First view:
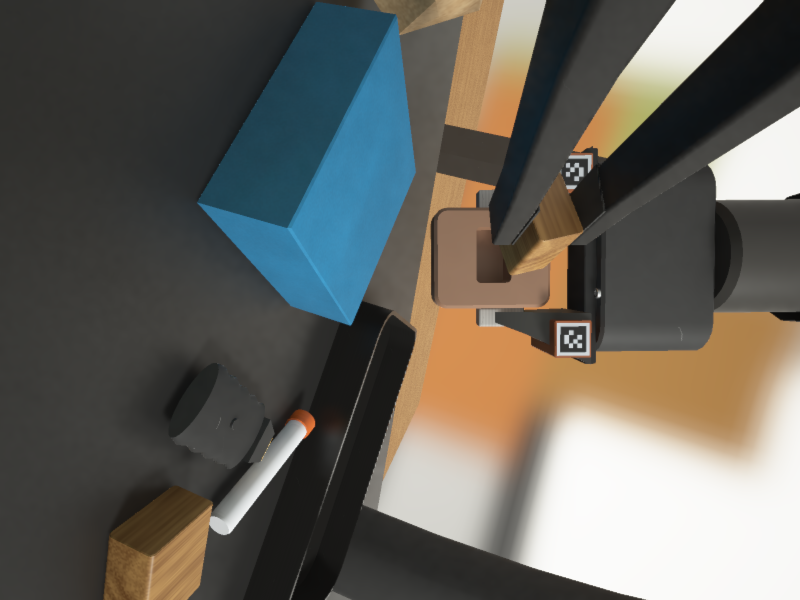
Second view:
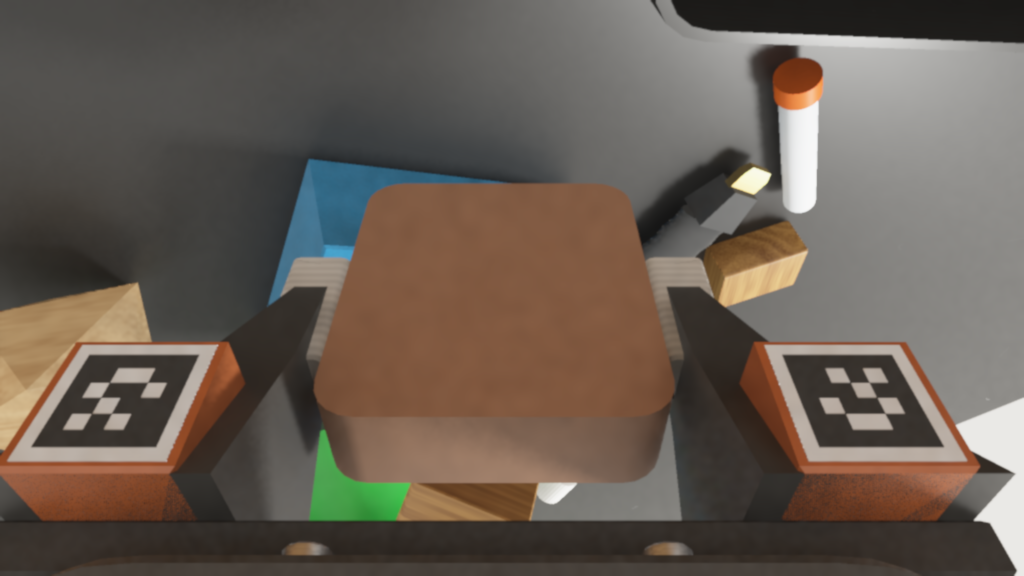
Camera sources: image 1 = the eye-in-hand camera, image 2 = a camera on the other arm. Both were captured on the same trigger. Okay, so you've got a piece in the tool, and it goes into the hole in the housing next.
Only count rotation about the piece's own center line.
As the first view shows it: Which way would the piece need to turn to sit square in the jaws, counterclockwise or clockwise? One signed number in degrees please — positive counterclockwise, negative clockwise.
-13
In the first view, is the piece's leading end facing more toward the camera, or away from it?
away
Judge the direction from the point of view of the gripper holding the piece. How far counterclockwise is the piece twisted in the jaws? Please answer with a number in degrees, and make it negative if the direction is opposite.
13
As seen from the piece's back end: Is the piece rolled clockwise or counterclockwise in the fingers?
counterclockwise
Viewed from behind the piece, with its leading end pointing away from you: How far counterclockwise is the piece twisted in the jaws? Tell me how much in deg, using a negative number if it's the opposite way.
13
